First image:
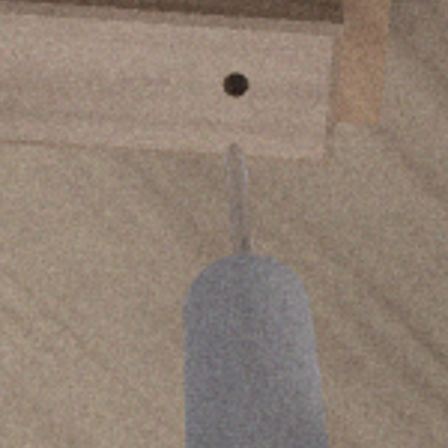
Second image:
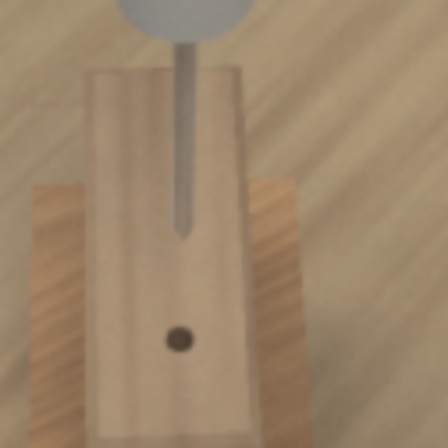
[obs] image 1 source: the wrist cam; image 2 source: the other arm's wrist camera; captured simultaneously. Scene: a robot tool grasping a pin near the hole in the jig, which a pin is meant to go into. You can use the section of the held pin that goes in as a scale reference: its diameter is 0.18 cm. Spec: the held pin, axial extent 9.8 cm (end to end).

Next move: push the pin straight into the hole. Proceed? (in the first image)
Not yet. Swing the pin's back end 2 degrees left, pivoting on its tip. Then guide it straight in.

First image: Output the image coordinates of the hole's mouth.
(235, 85)

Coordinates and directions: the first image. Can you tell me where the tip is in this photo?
(233, 143)

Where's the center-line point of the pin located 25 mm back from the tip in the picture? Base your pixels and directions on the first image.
(241, 246)

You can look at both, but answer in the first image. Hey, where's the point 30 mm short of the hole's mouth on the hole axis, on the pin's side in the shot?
(231, 194)

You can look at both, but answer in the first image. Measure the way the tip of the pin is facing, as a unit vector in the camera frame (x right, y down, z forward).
[-0.04, -0.32, 0.95]

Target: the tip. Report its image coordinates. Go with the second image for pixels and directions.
(183, 240)

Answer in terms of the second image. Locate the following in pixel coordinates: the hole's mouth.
(180, 338)

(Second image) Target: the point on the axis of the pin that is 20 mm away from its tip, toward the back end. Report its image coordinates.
(184, 118)

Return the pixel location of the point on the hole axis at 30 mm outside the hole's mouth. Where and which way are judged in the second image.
(179, 161)

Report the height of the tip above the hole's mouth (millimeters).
18

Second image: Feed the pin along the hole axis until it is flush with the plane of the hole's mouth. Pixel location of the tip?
(183, 339)

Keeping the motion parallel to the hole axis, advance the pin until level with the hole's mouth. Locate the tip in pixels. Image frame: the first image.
(236, 82)

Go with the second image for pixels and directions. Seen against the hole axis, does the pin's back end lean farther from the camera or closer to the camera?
Closer

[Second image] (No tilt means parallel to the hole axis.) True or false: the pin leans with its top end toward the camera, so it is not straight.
True
